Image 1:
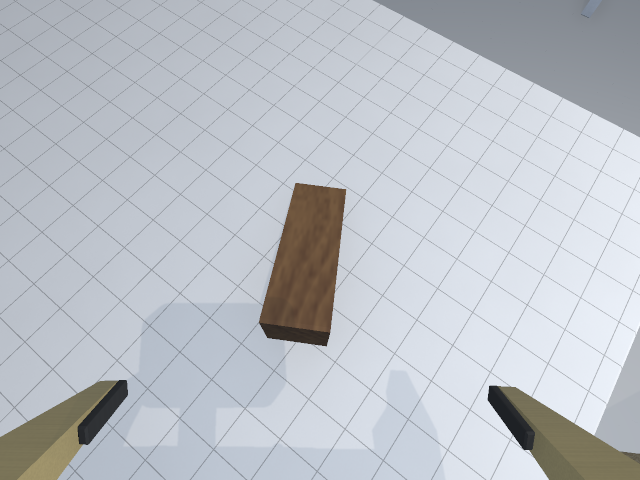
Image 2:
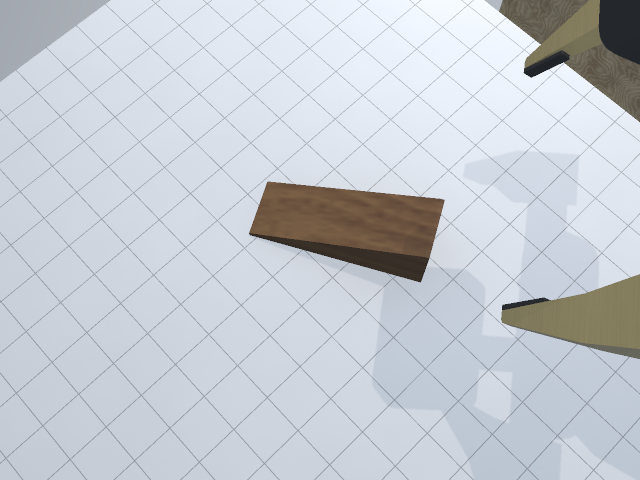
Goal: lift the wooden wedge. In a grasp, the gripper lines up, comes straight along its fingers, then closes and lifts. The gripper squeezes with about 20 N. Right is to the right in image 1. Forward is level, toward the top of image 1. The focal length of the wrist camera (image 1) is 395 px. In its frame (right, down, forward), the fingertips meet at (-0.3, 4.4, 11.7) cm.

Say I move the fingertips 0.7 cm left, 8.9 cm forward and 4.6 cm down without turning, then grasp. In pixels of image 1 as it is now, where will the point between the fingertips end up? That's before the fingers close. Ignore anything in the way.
(296, 202)

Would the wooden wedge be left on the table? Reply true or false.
true
